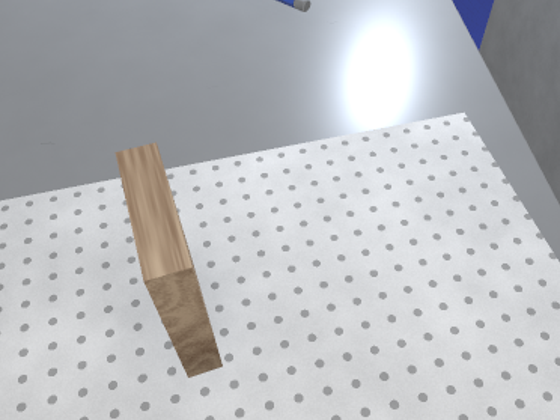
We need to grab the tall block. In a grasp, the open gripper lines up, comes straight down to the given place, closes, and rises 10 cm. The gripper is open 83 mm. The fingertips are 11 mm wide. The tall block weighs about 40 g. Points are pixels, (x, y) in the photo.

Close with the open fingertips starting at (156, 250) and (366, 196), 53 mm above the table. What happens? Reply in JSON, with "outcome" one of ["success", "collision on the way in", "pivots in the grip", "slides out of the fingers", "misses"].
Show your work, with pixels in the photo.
Way in: a finger hits the tall block at (141, 221).
Answer: {"outcome": "collision on the way in"}
